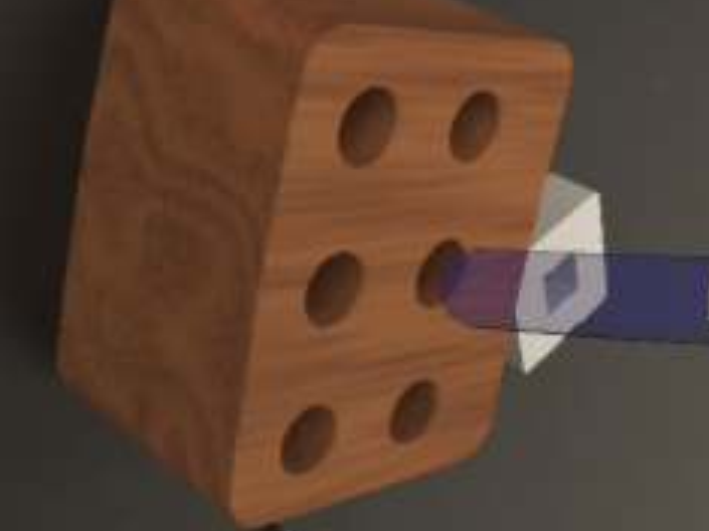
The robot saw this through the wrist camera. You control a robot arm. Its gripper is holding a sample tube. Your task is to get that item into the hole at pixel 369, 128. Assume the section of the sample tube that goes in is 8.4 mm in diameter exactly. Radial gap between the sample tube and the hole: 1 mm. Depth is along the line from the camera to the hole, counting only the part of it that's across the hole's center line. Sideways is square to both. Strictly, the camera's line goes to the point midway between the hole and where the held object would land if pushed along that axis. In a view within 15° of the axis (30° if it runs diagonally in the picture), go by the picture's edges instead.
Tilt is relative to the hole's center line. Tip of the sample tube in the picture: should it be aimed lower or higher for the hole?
higher
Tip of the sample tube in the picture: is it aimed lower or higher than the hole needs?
lower
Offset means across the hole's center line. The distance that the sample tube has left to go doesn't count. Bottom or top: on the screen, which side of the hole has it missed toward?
bottom
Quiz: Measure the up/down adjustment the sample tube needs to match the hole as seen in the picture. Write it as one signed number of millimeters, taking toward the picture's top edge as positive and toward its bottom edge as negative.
+12 mm
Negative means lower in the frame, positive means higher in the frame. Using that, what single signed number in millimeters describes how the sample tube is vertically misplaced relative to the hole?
-12 mm
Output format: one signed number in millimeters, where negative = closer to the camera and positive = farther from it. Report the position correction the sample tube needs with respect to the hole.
10
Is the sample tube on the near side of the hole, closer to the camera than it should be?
Yes
